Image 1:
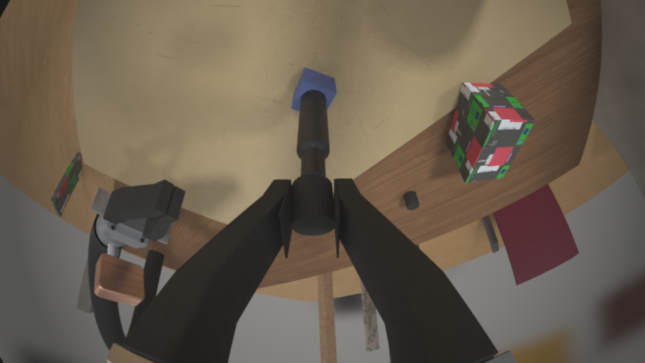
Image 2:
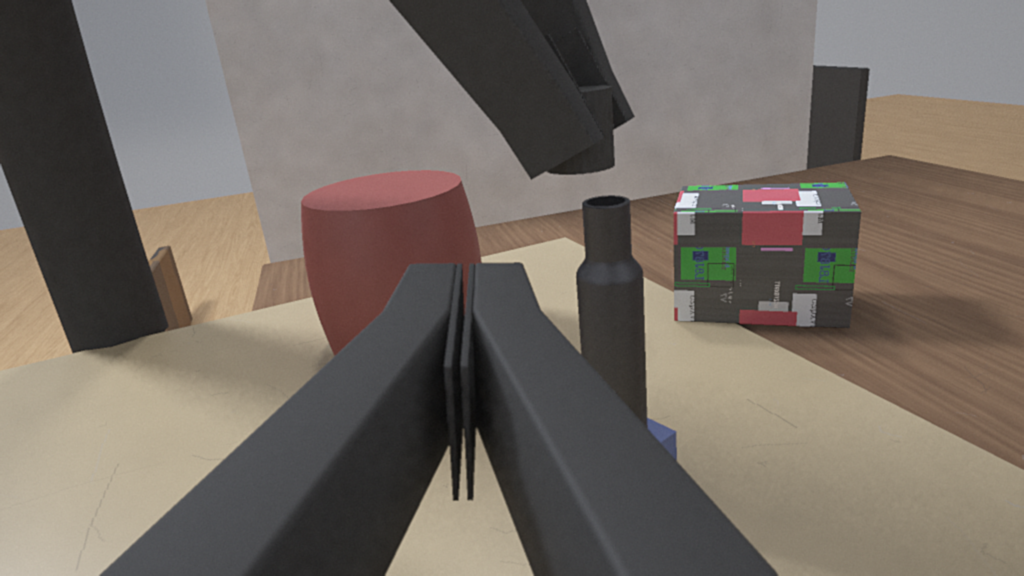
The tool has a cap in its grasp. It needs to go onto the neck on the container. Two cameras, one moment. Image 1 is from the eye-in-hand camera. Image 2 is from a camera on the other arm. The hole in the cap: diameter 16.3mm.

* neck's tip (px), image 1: (313, 180)
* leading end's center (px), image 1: (312, 186)
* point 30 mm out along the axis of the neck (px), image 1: (313, 228)
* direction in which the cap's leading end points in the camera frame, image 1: [-0.07, -0.80, 0.60]
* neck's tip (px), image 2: (605, 201)
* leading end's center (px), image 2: (580, 167)
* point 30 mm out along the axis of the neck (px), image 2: (600, 97)
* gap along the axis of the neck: 10 mm
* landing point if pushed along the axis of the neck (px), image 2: (582, 200)
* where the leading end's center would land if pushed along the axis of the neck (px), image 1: (312, 171)
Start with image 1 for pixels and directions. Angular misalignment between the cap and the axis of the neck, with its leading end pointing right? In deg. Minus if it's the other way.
-1
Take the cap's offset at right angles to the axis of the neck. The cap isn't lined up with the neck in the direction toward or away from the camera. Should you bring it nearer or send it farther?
Farther
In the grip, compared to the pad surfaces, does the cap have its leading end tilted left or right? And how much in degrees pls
left, 3°
